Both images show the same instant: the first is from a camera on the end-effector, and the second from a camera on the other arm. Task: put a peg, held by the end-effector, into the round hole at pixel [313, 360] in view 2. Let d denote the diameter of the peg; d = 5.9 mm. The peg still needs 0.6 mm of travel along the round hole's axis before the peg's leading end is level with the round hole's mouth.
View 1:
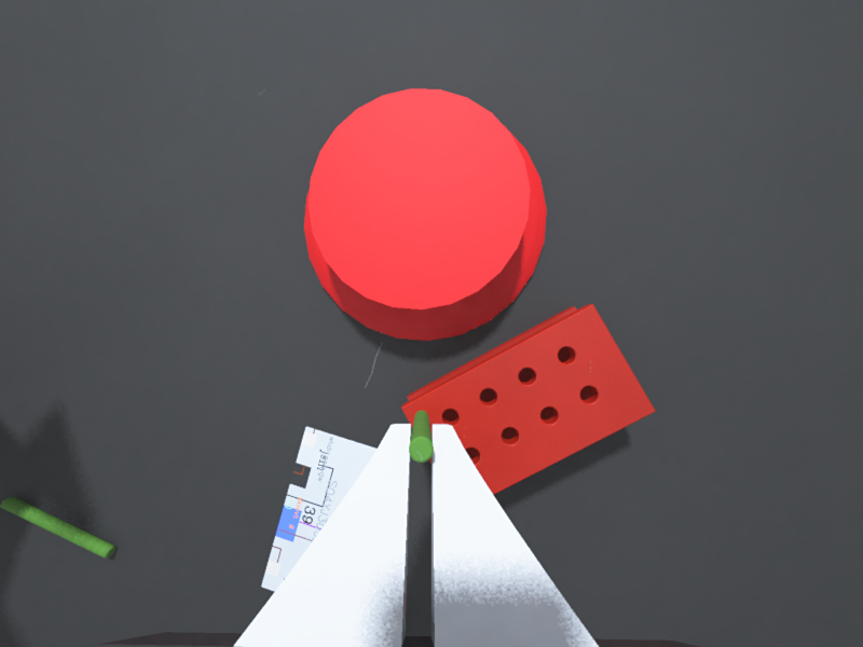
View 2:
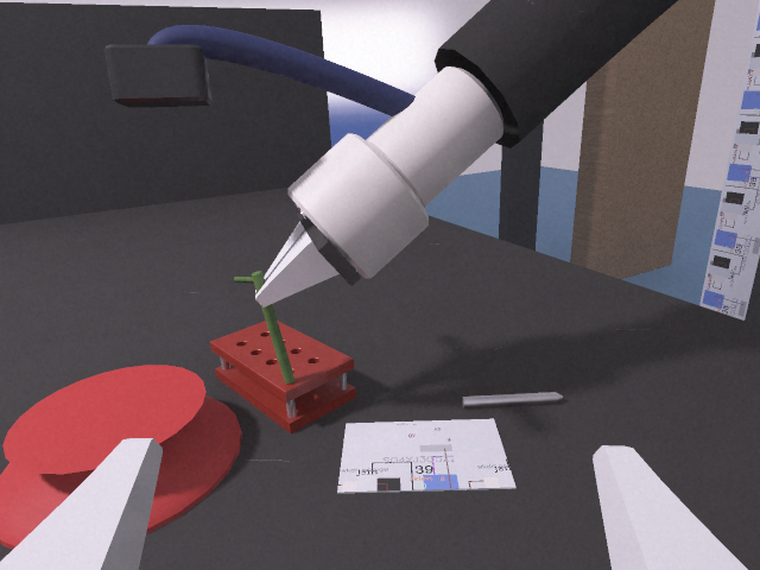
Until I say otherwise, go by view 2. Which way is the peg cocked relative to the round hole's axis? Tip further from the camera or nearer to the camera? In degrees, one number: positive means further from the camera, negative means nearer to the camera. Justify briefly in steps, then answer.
If it were straight, the peg would be seen about 59° from end-on
It's seen about 64° from end-on
Its back end leans 64 - 59 = 5° further from the camera, so its tip points nearer to the camera
So: -5

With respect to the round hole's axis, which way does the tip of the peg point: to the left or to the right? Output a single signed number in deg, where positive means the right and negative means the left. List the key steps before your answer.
Tip at [290, 381]
50 mm back along its center line: [265, 301]
If it were straight, that would be at [279, 300]
The difference has a component of 14.7 px to the left
At about 1.91 px/mm, that's 14.7 / 1.91 = 7.7 mm
Its back end leans asin(7.7 / 50) = 9° that way, so its tip points to the right
So: 9

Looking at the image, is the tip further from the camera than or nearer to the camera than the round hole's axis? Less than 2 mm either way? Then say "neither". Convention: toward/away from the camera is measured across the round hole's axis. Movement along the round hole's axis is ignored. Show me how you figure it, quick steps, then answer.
View 2: tip at [290, 381], round hole at [313, 360]
View 1: tip at [421, 417], round hole at [471, 456]
Let g be the gap along the axis, d the offset away from view 2's camera, and s the offset to the right in view 2
s ≈ -14.9 mm
In view 2 it looks -10.2 mm out along the axis: 0.88 g + 0.48 d + 0.01 s = -10.2
In view 1 it looks -18.3 mm across the axis (right is positive): 0.98 d - 0.21 s = -18.3
Solving: g = 0.5 mm, d = -21.9 mm
So: nearer
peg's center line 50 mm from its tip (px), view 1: [421, 437]
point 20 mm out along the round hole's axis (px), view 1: [475, 477]
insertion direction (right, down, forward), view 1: [0.08, 0.02, 1.00]
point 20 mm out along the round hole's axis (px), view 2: [310, 331]
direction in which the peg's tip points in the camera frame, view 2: [0.21, 0.93, 0.31]
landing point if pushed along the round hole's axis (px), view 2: [290, 382]
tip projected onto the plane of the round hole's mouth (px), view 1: [421, 416]

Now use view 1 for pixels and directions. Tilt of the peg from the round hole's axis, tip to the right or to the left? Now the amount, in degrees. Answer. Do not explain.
left, 4°

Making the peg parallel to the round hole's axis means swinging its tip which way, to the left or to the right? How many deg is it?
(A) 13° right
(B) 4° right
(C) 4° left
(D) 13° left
B

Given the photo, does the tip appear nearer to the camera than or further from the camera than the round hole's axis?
nearer
